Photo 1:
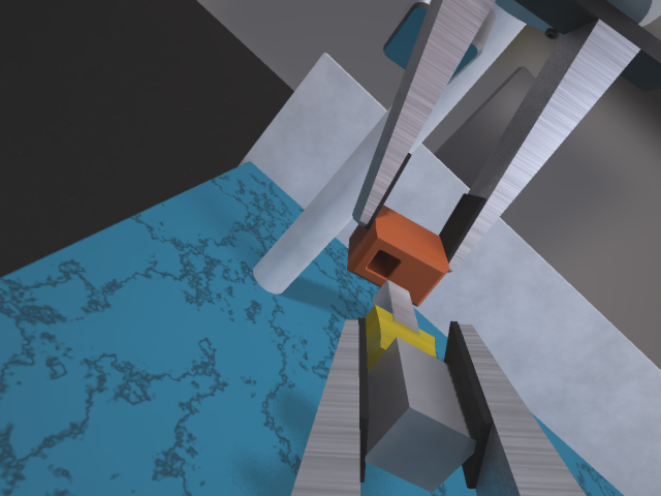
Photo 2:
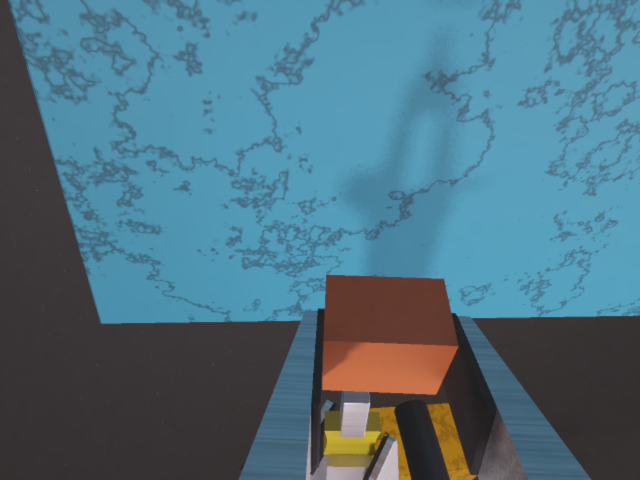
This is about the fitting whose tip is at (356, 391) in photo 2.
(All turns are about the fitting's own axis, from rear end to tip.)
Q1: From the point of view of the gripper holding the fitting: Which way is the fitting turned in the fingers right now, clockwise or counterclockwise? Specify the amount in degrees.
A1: clockwise, 30°

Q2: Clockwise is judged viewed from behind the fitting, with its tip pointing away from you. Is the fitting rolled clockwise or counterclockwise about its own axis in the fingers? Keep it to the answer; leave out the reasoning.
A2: clockwise
